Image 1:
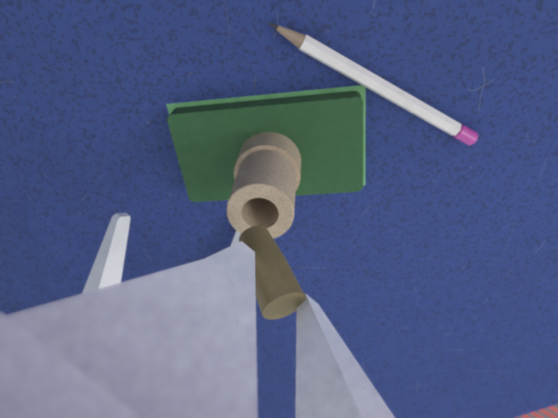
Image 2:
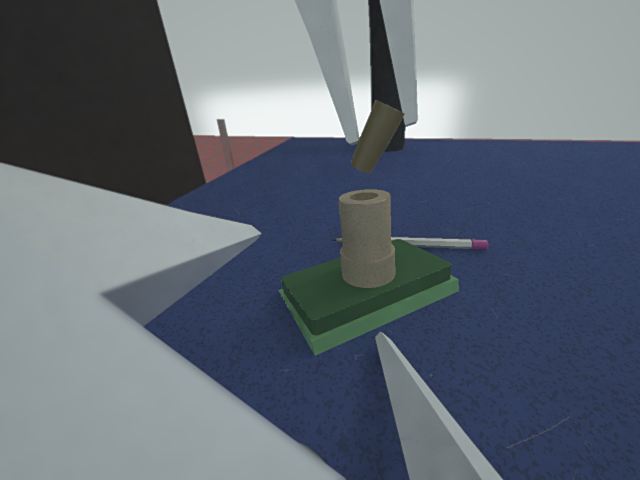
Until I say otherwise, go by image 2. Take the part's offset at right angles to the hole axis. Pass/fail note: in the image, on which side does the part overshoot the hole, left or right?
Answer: Left
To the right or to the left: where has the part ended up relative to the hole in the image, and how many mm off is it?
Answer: To the left, 0.8 mm
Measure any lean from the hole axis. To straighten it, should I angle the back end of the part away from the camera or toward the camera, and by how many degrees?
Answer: Away from the camera, 3 degrees
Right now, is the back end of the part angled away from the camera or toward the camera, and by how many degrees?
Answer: Toward the camera, 3 degrees
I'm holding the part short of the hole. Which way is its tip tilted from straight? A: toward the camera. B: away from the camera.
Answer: B
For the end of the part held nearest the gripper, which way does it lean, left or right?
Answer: right
